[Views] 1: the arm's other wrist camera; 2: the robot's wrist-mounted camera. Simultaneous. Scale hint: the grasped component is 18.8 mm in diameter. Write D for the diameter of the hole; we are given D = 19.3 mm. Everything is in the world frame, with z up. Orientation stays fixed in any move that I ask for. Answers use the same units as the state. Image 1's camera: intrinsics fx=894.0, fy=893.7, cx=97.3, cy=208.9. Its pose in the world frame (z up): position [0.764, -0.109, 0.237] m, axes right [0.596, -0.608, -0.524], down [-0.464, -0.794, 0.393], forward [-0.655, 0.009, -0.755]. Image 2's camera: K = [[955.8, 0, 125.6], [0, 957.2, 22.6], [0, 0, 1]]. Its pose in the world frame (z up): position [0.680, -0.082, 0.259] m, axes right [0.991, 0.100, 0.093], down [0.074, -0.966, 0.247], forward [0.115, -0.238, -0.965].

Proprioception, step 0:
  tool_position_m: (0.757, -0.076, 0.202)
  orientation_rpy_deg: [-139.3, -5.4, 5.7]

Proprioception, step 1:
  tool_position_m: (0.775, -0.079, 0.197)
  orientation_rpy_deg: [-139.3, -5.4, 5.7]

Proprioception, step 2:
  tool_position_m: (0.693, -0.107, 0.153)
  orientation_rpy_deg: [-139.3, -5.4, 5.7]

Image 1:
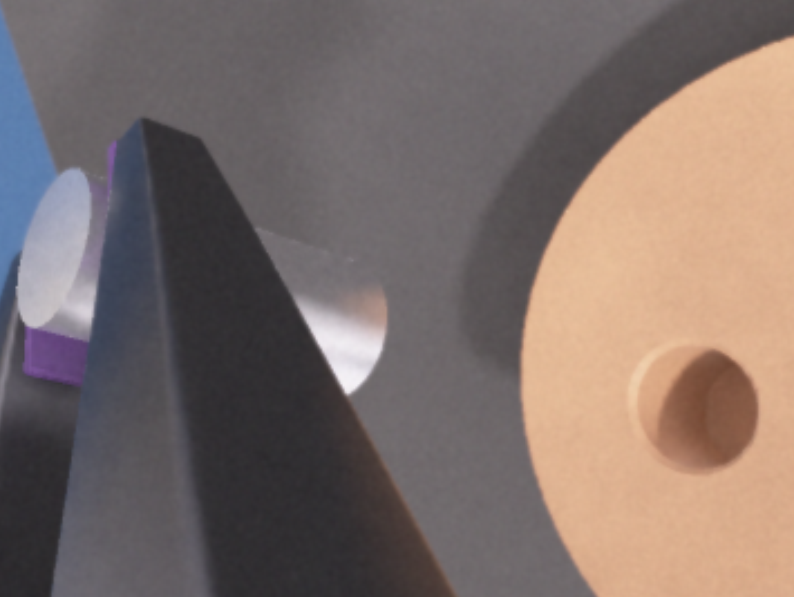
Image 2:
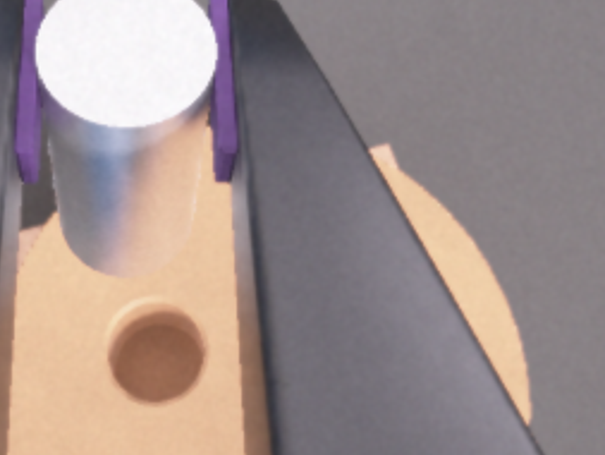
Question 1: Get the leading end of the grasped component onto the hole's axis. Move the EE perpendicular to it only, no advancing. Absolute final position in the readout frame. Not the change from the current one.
(0.693, -0.109, 0.155)

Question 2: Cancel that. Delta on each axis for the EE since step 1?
(-0.082, -0.028, -0.044)

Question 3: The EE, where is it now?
(0.693, -0.107, 0.153)

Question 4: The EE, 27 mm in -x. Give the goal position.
(0.666, -0.107, 0.153)

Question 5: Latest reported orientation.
[-139.3, -5.4, 5.7]
